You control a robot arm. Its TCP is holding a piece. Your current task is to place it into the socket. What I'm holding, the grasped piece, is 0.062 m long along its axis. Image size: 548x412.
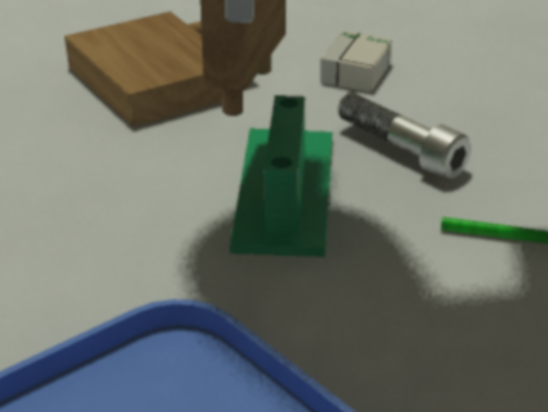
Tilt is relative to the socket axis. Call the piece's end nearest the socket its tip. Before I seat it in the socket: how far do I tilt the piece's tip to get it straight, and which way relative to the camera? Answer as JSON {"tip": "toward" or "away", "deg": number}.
{"tip": "away", "deg": 7}
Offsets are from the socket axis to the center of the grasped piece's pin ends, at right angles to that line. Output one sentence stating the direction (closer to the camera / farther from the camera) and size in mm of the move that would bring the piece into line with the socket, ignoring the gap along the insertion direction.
Move it 14.9 mm closer to the camera.
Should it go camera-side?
Yes.
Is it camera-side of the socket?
No.
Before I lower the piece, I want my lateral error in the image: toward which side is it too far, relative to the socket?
The left.
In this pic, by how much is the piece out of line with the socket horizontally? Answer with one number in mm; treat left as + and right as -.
+12.8 mm
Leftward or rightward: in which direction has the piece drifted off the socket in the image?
Leftward
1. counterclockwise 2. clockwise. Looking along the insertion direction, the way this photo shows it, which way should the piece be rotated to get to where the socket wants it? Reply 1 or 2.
1
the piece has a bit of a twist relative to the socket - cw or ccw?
cw
